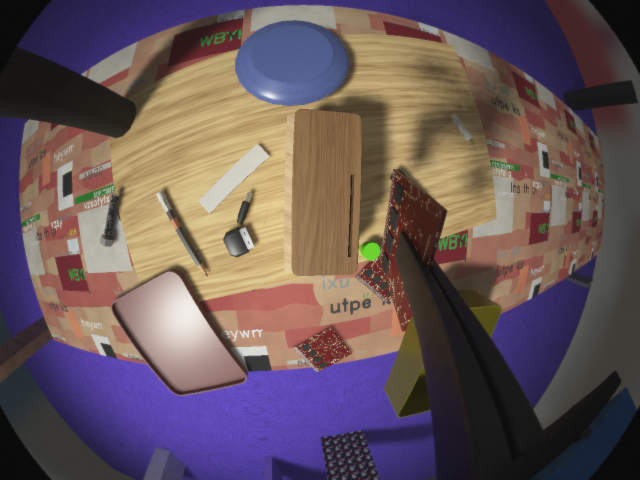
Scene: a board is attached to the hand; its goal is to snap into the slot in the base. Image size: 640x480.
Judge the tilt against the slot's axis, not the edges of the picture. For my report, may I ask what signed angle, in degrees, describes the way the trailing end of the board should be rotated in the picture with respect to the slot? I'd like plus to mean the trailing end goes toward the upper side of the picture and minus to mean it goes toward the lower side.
+20.8°
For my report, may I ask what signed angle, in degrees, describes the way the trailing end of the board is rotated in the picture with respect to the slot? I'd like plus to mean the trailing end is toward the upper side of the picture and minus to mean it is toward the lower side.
-20.8°
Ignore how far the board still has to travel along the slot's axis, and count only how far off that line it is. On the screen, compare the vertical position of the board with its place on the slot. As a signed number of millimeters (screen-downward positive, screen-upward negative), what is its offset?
-4.7 mm
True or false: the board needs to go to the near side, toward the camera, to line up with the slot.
True
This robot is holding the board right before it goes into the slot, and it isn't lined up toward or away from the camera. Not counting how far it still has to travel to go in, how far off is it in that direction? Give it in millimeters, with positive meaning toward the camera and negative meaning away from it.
-12.6 mm
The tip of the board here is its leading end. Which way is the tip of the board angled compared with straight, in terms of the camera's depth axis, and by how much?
Away from the camera, 3.4°
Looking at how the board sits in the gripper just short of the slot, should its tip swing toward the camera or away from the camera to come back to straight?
Its tip should swing 3.4° toward the camera.
